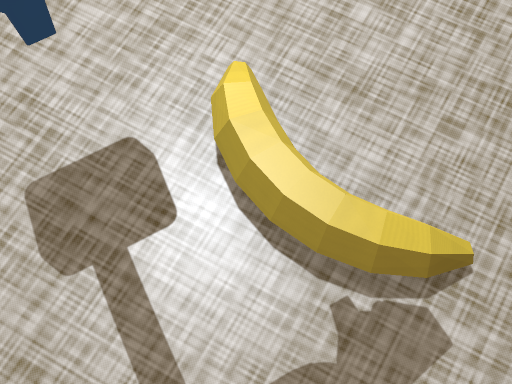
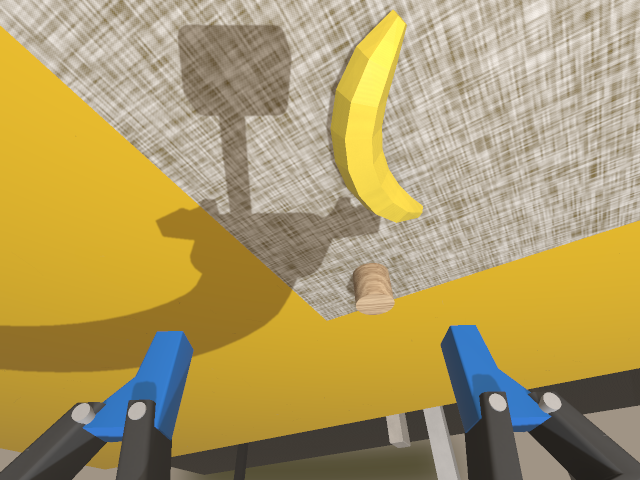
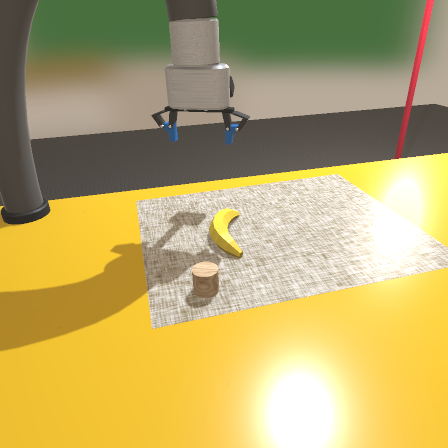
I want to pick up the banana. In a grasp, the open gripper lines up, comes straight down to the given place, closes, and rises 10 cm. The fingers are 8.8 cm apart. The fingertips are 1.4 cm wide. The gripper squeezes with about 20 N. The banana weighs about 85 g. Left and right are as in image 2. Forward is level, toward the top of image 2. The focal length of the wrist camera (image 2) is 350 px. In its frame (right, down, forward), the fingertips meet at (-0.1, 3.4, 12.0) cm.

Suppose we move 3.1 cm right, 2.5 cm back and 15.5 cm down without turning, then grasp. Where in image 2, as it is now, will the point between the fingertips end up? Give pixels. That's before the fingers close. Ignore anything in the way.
(358, 152)

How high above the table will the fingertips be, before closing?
0.9 cm

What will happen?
It's held firmly, and lifts cleanly.

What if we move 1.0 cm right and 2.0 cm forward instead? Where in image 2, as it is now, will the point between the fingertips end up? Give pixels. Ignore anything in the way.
(350, 305)

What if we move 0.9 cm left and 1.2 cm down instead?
(291, 308)

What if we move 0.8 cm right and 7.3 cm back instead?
(333, 409)

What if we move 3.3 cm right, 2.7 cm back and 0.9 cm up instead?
(402, 392)
